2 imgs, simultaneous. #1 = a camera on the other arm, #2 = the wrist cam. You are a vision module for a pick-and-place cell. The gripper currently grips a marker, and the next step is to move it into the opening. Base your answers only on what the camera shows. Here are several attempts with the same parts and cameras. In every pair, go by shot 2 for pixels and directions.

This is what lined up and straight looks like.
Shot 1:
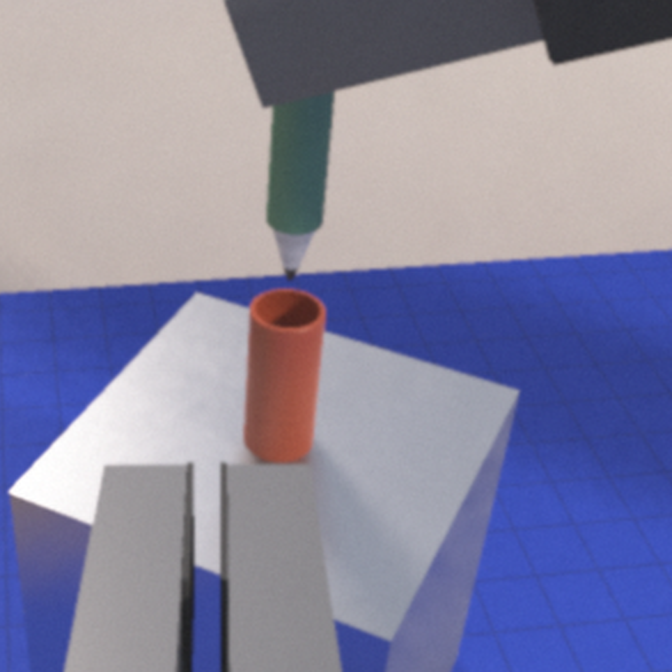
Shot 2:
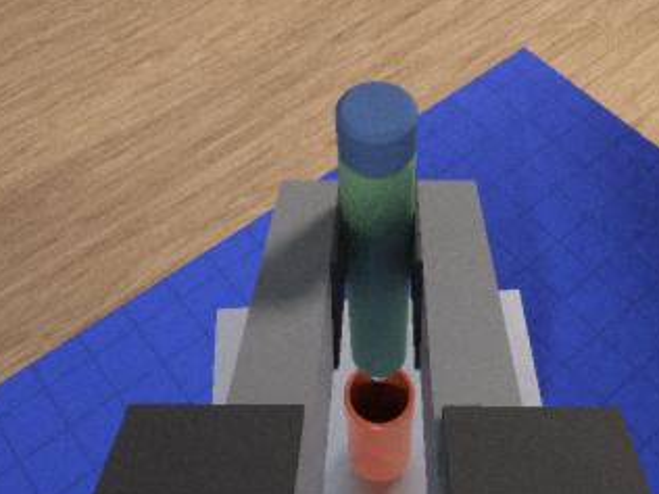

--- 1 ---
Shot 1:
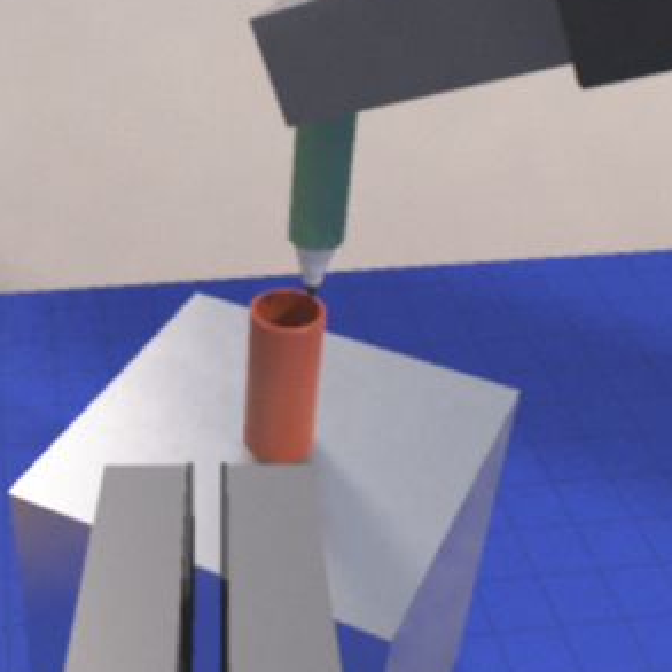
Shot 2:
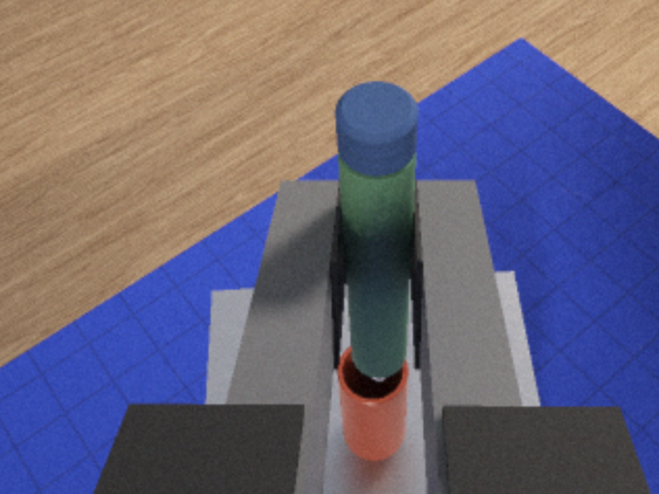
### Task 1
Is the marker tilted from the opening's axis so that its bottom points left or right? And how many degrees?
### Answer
0 degrees
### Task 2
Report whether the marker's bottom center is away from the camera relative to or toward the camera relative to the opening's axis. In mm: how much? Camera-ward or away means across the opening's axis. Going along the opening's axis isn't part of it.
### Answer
Toward, 4.7 mm
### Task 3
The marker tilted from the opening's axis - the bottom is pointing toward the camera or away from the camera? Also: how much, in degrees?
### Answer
0 degrees

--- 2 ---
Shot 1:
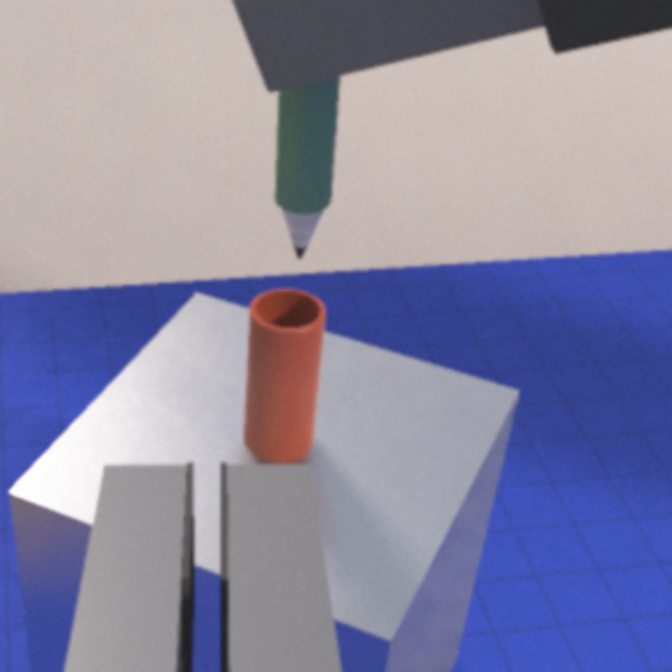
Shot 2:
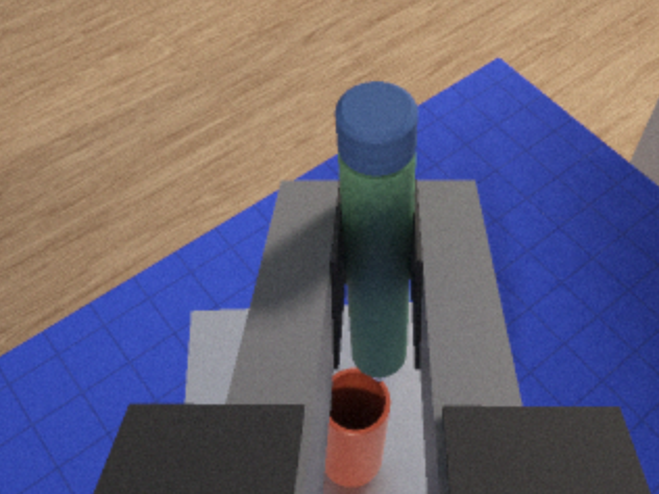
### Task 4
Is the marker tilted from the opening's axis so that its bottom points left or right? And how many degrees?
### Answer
Right, 3 degrees
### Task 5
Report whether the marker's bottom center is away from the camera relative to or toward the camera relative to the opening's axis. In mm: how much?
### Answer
Away, 1.0 mm
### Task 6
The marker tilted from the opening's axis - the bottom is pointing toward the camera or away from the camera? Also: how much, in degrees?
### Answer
0 degrees

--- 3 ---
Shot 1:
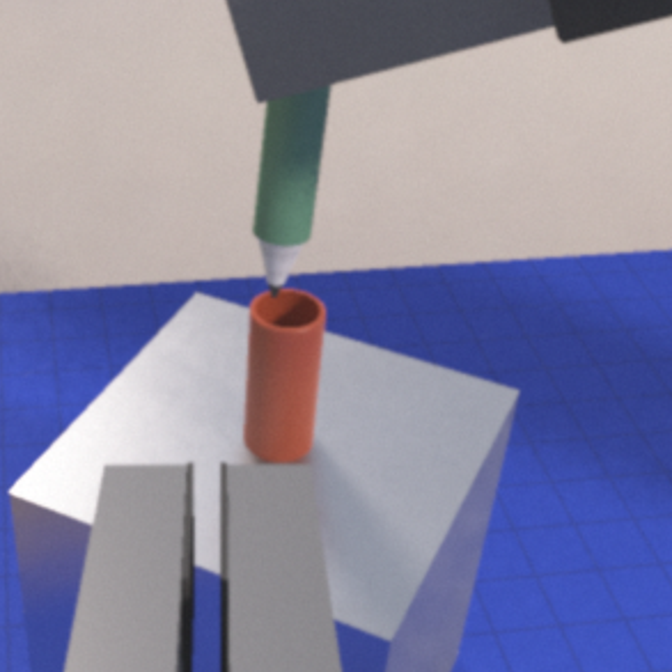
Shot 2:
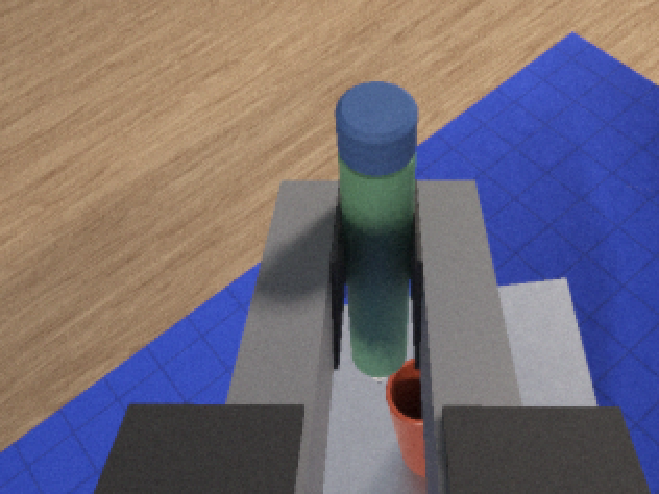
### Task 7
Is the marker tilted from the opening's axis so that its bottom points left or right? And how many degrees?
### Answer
Left, 6 degrees
